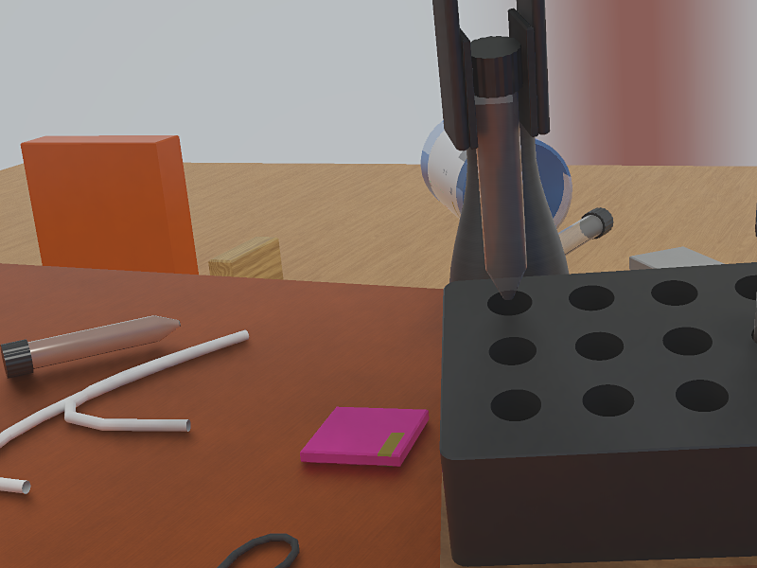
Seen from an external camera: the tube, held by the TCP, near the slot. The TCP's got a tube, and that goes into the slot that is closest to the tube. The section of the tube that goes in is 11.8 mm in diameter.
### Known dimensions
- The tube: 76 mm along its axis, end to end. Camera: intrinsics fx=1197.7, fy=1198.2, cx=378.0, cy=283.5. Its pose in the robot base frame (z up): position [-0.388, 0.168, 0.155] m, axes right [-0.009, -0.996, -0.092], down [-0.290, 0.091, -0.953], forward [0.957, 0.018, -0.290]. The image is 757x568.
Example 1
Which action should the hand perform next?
It's lined up and straight, so push it straight in.
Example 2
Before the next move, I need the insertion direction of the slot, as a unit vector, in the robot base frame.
[0.27, -0.03, -0.96]
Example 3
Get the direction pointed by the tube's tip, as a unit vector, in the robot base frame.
[0.27, -0.03, -0.96]
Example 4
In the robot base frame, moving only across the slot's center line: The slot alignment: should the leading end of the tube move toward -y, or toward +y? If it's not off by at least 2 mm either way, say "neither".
neither
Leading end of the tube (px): (508, 297)
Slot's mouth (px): (509, 302)
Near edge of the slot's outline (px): (510, 315)
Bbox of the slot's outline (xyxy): [487, 290, 532, 315]
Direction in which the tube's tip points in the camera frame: [0.11, 0.83, 0.54]
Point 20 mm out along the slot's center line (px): (505, 243)
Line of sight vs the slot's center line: 55.8 degrees
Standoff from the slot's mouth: 1.8 mm
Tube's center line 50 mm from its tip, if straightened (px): (498, 141)
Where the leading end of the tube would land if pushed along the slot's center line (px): (508, 302)
